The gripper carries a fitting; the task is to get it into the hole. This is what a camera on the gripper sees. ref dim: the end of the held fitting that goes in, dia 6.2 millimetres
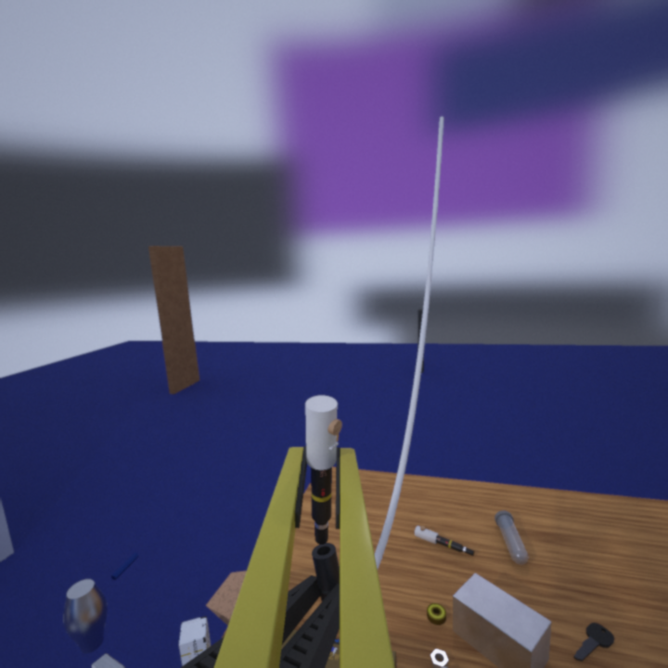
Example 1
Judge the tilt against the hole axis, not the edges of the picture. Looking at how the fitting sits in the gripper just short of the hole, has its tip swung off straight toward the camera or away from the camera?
Its tip has swung 17.3° away from the camera.
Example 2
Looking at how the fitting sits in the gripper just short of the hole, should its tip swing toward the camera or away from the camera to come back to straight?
Its tip should swing 17.3° toward the camera.
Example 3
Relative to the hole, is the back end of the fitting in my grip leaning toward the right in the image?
Yes
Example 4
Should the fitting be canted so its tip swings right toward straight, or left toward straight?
Right
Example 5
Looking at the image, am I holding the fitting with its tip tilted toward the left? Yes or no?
Yes
